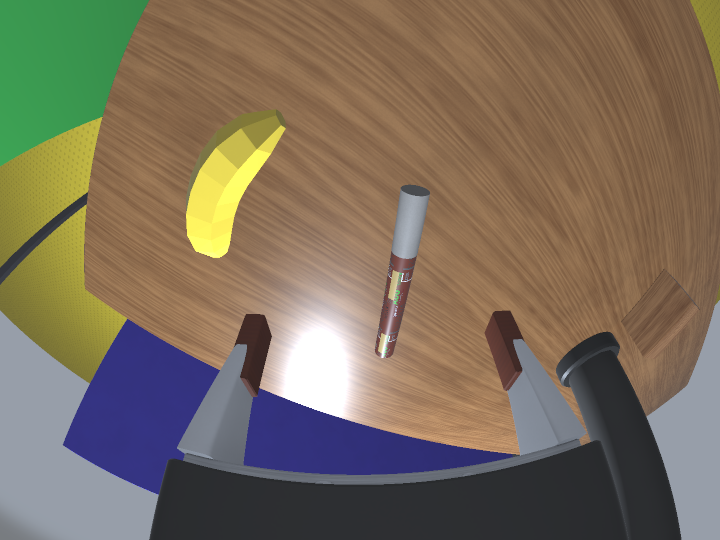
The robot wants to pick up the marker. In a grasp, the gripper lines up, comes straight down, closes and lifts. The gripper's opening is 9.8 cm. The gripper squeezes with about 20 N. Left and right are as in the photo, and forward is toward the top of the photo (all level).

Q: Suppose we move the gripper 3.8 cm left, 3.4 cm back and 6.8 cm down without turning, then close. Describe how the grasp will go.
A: A finger hits the marker on the way in.

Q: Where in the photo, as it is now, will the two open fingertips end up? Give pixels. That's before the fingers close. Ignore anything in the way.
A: [250, 283] and [390, 283]

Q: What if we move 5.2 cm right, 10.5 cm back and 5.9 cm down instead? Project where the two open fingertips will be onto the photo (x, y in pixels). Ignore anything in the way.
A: [374, 356] and [485, 350]

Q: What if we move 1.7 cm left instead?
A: [234, 324] and [453, 324]

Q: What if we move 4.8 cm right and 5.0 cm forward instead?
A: [384, 221] and [609, 232]

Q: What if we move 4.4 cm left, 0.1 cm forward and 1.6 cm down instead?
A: [196, 297] and [389, 299]

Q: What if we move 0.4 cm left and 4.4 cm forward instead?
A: [235, 241] and [510, 240]

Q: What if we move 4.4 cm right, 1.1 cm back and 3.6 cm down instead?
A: [366, 290] and [527, 286]

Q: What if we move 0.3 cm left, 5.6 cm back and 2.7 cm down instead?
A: [291, 352] and [444, 350]
